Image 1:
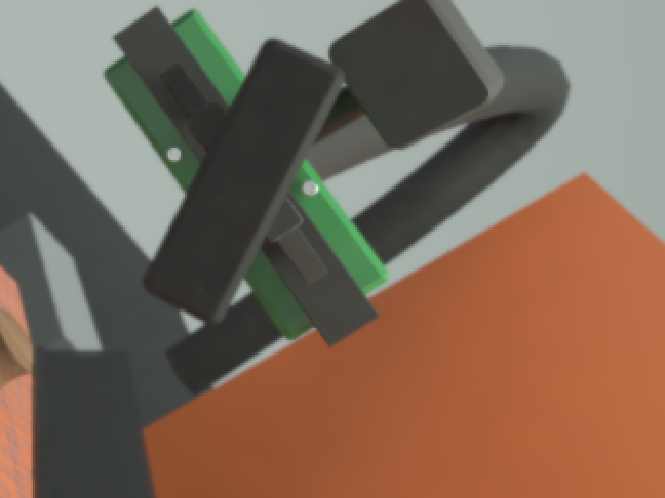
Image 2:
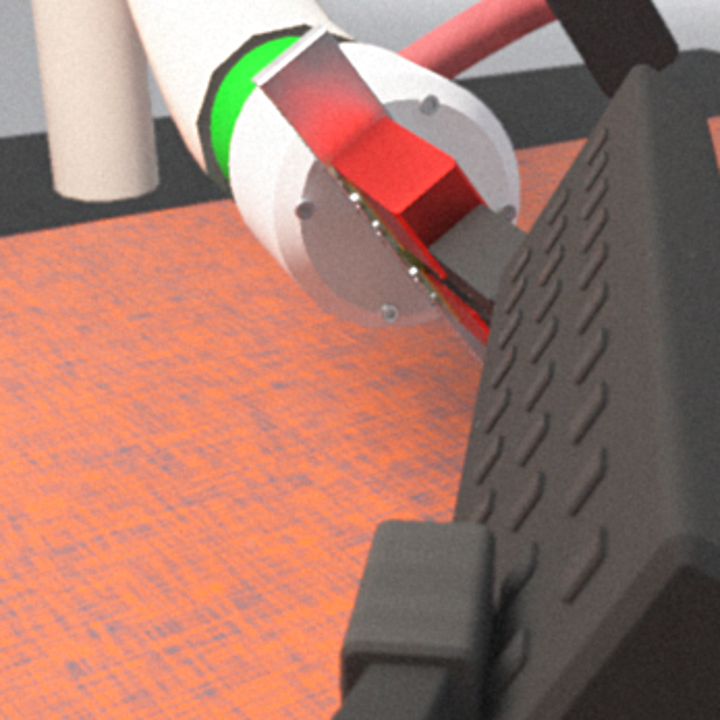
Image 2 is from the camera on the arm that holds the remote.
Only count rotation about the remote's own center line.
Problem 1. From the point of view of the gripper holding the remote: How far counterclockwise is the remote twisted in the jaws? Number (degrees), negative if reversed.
-29
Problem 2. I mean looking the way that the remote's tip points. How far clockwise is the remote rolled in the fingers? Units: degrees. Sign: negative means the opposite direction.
29
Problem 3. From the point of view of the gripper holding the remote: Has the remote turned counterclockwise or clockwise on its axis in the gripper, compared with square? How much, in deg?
29° clockwise
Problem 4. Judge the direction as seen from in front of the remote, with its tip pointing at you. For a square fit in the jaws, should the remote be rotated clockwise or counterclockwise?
clockwise
